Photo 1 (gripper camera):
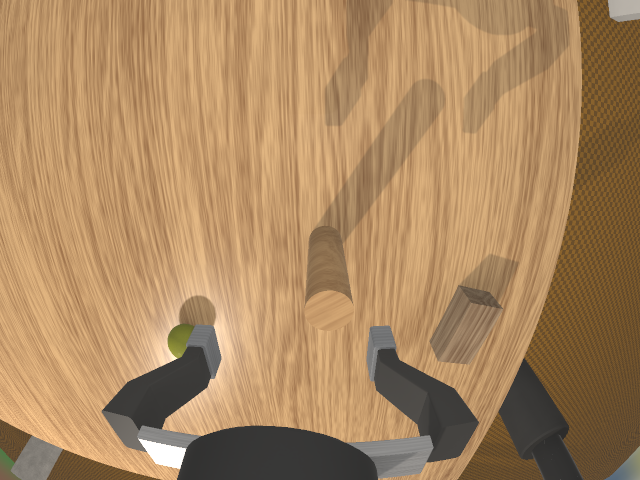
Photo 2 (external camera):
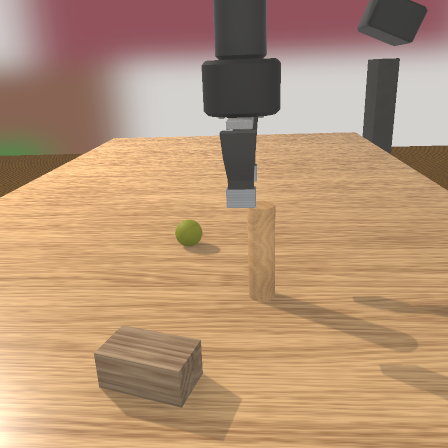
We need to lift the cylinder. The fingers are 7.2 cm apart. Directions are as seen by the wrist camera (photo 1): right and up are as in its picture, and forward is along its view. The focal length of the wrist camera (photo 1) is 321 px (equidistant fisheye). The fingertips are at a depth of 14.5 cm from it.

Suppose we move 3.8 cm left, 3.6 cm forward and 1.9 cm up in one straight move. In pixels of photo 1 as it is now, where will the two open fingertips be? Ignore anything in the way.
(177, 291) and (293, 293)

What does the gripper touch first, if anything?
The cylinder
